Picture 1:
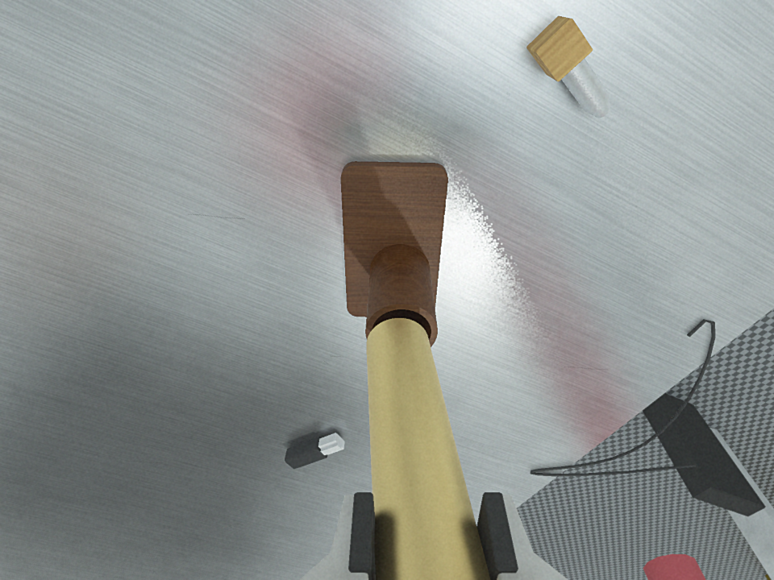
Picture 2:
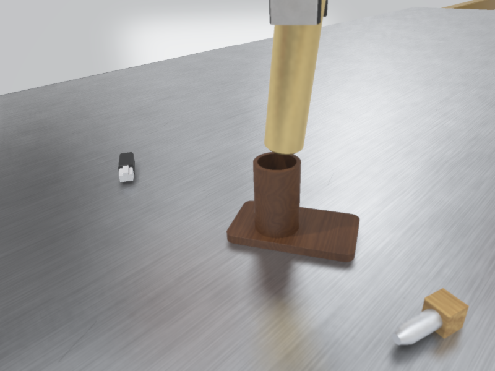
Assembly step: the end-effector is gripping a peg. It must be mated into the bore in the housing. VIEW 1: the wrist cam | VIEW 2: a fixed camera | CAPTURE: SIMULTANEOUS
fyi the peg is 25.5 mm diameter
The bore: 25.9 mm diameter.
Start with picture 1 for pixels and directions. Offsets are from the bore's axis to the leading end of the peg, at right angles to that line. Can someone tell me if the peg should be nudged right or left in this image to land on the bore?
It should be nudged right.
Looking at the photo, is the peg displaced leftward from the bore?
Yes
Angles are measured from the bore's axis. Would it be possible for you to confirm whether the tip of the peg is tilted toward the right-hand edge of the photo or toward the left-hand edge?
It is tilted toward the left-hand edge.
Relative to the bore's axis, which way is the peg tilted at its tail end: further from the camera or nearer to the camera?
Nearer
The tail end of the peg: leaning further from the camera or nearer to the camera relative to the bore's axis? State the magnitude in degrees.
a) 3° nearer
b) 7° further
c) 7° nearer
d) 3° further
c
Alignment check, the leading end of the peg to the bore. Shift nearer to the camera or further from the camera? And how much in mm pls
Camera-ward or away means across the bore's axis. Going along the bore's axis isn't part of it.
Further, 4 mm
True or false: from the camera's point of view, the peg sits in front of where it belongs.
True
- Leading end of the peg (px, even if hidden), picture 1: (397, 341)
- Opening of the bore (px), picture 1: (401, 332)
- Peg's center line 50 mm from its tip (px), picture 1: (411, 435)
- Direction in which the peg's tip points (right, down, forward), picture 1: [-0.07, -0.48, 0.87]
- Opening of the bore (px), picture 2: (276, 161)
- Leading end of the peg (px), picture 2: (283, 146)
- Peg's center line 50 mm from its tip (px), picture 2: (292, 70)
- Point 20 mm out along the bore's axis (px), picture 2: (276, 132)
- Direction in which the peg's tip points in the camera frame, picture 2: [-0.05, 0.82, 0.57]
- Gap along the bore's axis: 10 mm
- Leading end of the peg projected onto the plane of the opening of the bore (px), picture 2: (283, 160)
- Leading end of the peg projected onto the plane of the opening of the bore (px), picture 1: (397, 325)
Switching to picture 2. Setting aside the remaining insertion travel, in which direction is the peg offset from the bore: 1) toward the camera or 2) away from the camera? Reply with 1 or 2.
2
